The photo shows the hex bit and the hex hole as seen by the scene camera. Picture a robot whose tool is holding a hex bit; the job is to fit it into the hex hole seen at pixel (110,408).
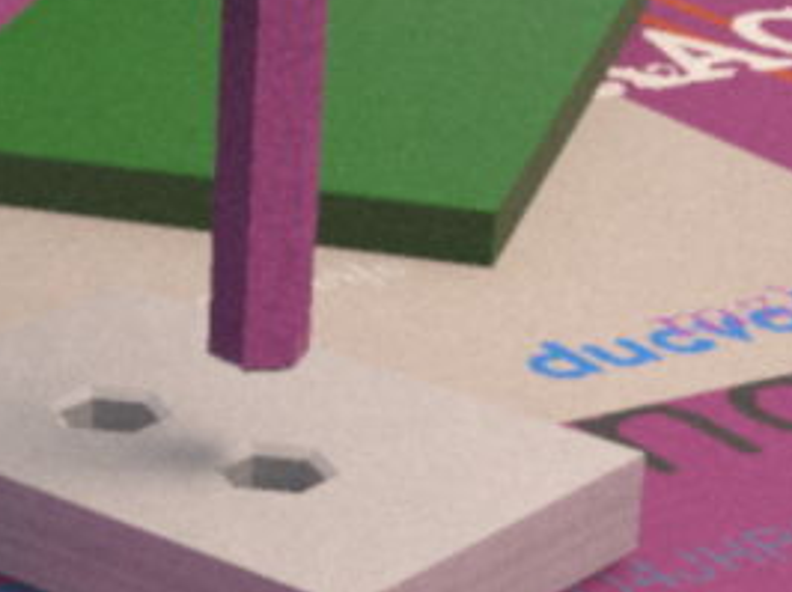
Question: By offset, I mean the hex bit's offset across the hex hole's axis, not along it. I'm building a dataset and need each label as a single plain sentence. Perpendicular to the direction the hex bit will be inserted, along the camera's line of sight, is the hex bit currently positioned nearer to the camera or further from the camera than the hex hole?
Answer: It is positioned nearer to the camera.
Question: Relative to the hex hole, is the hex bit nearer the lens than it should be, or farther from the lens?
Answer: Nearer
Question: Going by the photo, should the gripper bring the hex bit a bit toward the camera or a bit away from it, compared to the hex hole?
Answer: A bit away from the camera, 9.3 mm.
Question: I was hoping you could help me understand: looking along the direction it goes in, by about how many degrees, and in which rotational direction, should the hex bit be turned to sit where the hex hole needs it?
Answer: 22° clockwise
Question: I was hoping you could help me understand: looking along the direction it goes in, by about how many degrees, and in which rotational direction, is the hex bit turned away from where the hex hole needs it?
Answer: 22° counterclockwise
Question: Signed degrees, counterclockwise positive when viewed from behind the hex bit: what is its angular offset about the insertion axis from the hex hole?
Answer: +22
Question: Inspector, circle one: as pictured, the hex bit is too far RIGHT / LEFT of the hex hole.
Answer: Right
